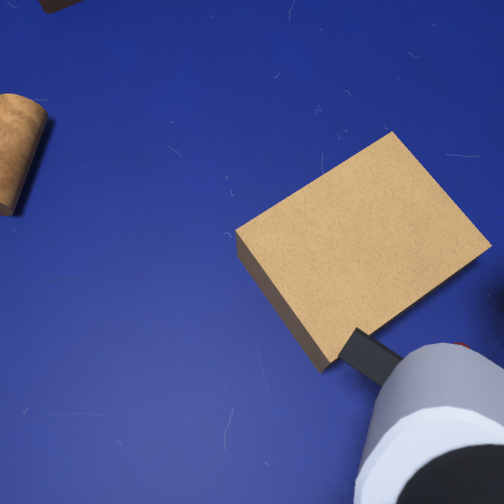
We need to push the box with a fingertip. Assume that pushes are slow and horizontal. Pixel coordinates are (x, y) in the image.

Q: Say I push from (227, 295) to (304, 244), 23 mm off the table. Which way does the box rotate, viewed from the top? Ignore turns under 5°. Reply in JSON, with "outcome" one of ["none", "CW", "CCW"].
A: {"outcome": "CW"}
